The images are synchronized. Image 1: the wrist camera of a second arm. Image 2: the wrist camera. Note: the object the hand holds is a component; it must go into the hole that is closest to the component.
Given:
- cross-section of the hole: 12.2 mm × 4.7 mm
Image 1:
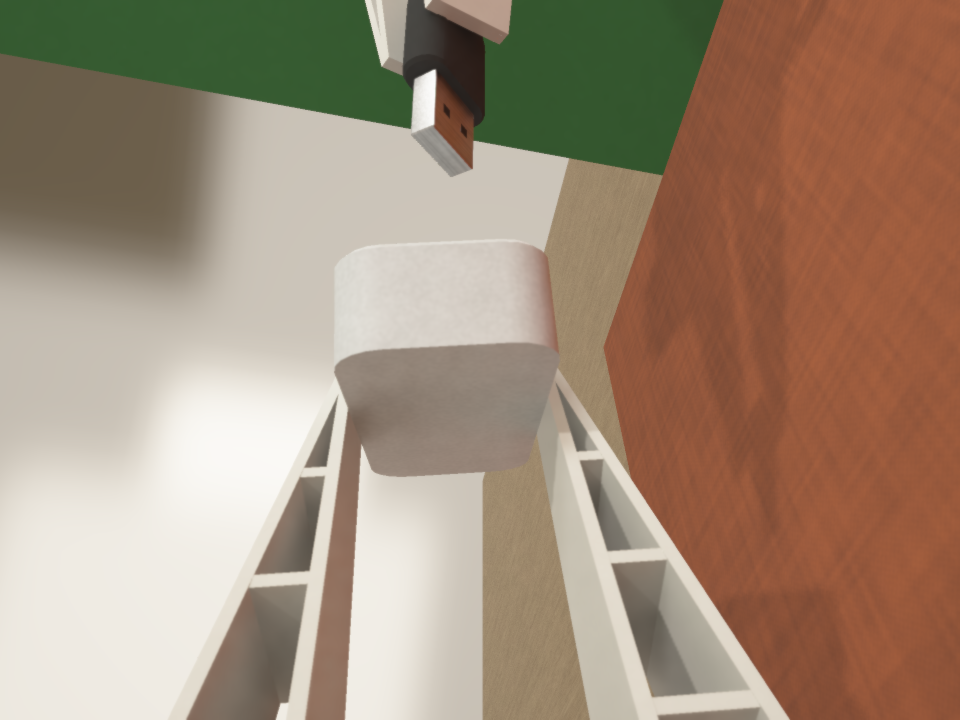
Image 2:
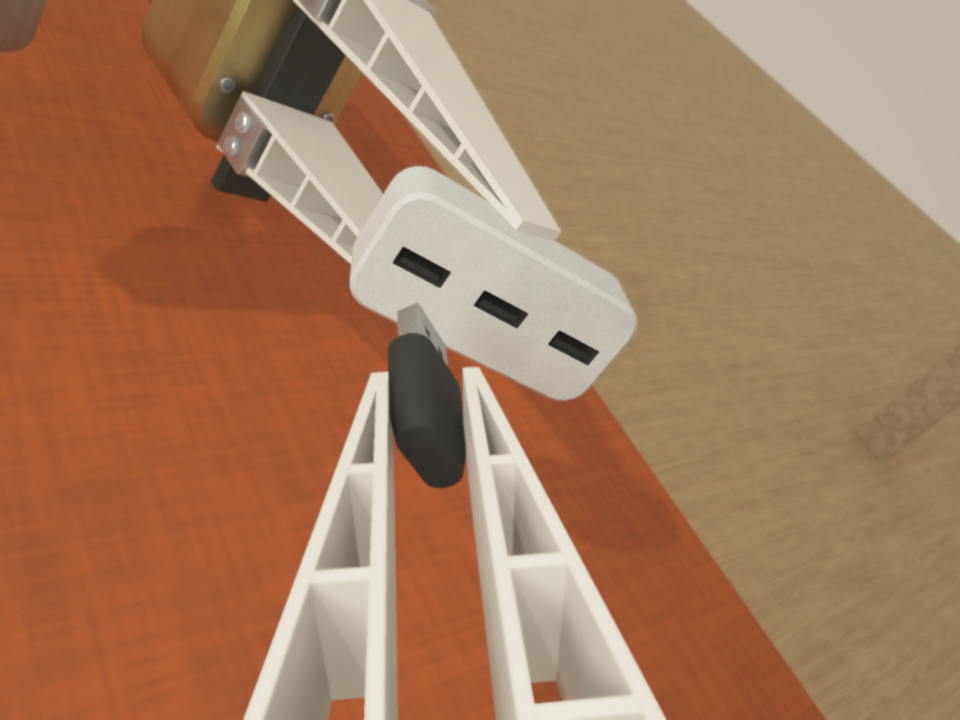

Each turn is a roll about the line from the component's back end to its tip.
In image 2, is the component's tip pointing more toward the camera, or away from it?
Away
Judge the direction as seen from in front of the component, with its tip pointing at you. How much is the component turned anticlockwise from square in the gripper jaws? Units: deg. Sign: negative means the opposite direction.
-25
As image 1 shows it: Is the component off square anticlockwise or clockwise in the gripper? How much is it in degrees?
25° clockwise
